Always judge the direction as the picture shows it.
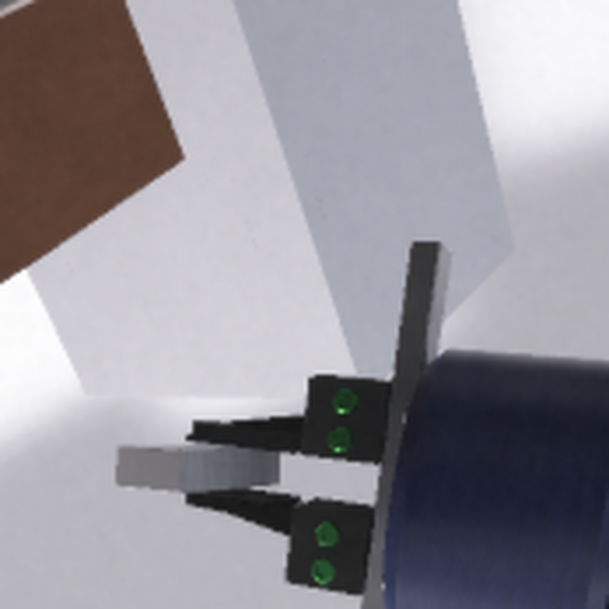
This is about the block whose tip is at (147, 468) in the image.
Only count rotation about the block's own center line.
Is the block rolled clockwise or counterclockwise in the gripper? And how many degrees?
counterclockwise, 5°
